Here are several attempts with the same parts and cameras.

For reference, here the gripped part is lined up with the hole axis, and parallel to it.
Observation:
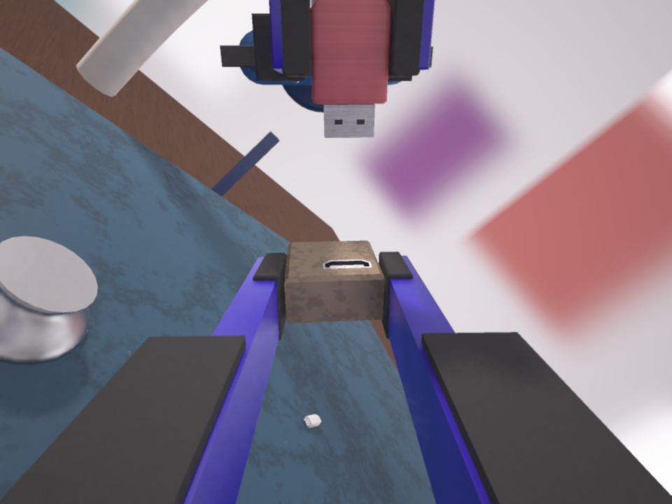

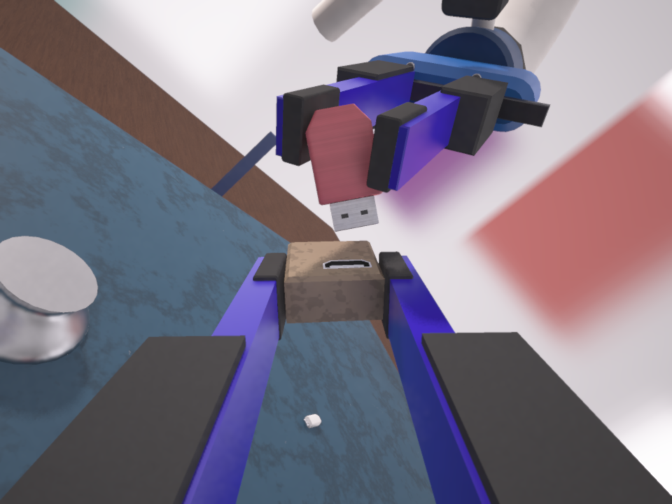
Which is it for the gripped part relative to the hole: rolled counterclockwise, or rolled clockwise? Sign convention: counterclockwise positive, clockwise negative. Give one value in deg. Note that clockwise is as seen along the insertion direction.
0
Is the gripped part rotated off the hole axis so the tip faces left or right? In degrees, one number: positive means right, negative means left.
+11
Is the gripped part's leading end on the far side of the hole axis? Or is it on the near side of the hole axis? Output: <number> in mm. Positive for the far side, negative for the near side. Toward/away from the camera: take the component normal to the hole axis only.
+0.4
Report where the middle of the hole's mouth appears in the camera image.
(346, 264)
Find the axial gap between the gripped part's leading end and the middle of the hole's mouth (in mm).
12.6 mm

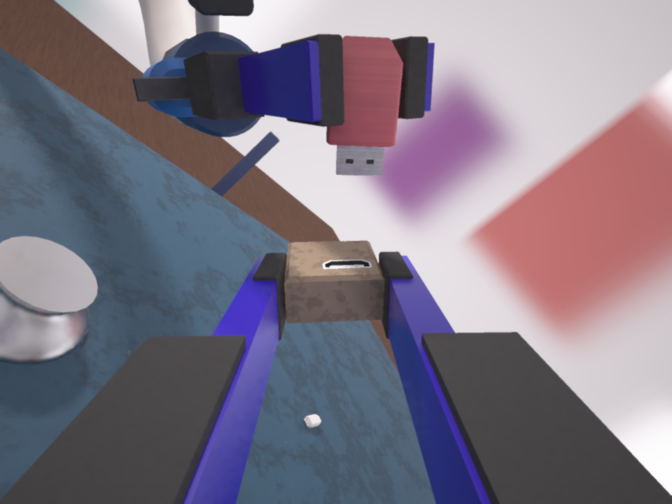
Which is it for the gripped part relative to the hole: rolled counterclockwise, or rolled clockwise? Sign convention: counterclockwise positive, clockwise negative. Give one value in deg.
-2
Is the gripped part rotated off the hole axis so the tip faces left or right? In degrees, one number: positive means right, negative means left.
-2
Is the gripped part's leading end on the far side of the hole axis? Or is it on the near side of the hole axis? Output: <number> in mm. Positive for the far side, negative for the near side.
+4.2
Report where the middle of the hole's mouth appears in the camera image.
(346, 264)
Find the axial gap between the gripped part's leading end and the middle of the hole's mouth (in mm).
28.7 mm

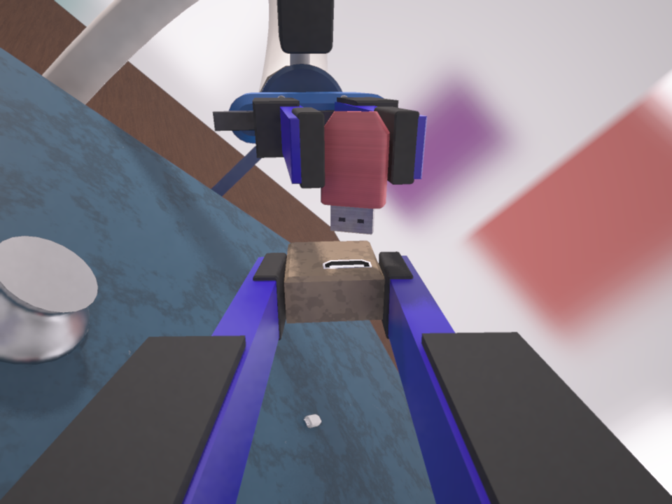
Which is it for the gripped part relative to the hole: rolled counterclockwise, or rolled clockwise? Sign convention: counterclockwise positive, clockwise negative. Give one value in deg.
-20
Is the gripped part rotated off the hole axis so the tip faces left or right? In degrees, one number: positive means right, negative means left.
-1
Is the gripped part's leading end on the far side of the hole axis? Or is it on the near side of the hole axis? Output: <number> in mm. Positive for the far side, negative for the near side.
+5.0
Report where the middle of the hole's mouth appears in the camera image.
(346, 264)
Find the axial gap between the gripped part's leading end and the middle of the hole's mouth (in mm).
9.7 mm

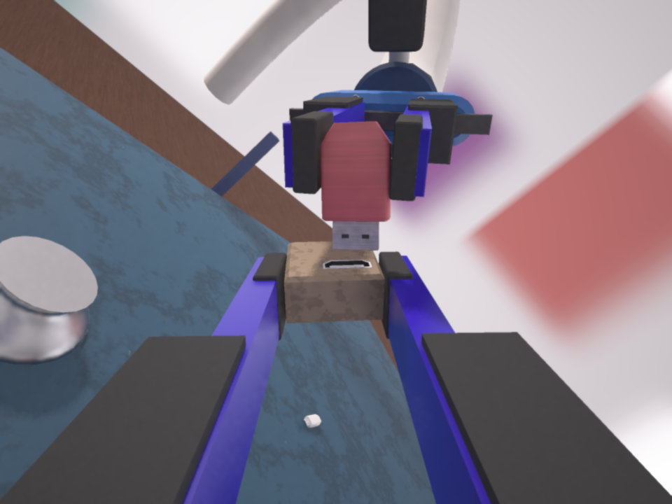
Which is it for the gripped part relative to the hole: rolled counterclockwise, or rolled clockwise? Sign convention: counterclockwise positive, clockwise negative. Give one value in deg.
-16
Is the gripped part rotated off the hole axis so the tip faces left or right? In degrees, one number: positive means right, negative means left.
+2
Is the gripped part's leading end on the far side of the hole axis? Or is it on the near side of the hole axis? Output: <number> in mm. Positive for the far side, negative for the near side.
-4.6
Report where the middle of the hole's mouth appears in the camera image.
(346, 264)
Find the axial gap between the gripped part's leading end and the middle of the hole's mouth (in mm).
7.5 mm

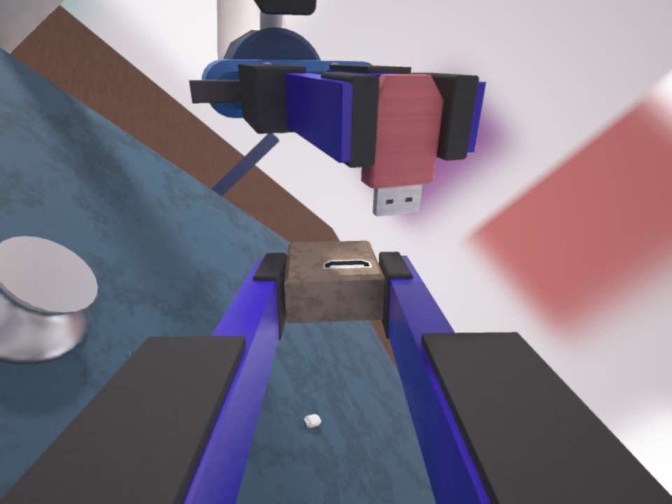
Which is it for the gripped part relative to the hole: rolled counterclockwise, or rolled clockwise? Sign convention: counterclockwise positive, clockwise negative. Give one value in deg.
+15
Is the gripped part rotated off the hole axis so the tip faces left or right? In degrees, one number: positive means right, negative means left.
-1
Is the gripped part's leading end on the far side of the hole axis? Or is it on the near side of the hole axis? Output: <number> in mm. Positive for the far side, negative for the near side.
-3.5
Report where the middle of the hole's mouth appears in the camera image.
(346, 264)
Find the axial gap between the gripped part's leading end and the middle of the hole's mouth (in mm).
19.3 mm
